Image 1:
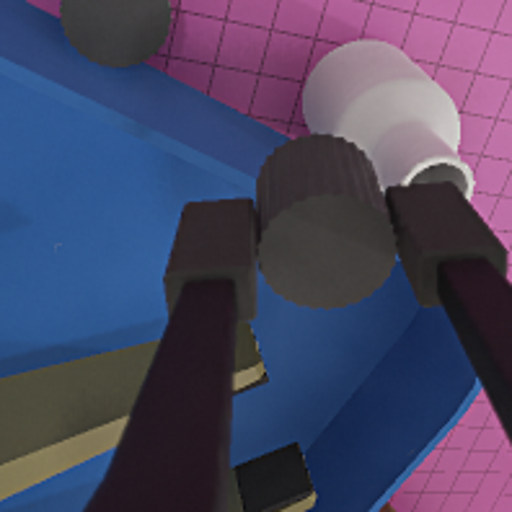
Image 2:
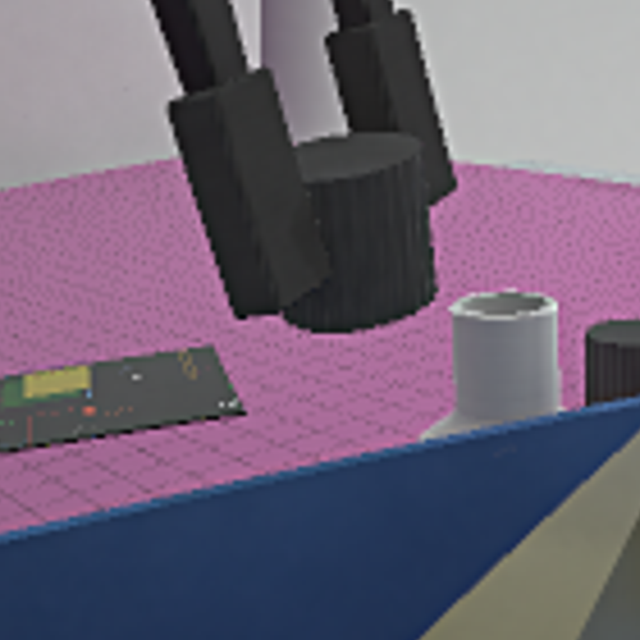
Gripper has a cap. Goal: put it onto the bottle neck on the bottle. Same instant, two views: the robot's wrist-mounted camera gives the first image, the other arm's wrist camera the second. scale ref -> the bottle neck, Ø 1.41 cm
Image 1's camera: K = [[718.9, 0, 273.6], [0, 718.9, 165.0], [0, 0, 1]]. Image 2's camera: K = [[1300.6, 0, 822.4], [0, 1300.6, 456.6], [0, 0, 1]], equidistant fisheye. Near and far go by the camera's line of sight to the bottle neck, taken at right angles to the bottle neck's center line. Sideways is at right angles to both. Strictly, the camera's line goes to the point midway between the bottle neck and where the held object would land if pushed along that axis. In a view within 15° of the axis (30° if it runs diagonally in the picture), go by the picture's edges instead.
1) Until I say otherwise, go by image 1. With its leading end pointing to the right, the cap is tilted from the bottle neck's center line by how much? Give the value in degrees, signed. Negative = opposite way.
8
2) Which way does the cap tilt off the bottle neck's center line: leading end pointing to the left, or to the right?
Right
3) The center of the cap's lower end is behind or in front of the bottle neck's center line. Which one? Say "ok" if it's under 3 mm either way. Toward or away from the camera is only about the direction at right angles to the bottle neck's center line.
In front
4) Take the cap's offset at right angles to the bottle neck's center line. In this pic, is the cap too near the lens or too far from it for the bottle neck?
Too near
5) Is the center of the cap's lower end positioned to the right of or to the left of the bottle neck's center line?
Left
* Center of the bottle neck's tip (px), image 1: (436, 193)
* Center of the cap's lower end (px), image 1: (316, 187)
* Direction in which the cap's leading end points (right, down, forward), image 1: [-0.03, -0.48, 0.88]
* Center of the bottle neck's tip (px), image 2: (504, 303)
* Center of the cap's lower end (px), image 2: (358, 299)
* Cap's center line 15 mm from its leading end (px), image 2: (342, 177)
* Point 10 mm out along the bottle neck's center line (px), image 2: (502, 228)
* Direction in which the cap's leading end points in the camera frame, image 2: [-0.01, 0.87, 0.50]
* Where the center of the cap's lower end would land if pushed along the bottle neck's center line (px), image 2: (361, 342)
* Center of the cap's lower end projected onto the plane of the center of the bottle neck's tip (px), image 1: (308, 172)
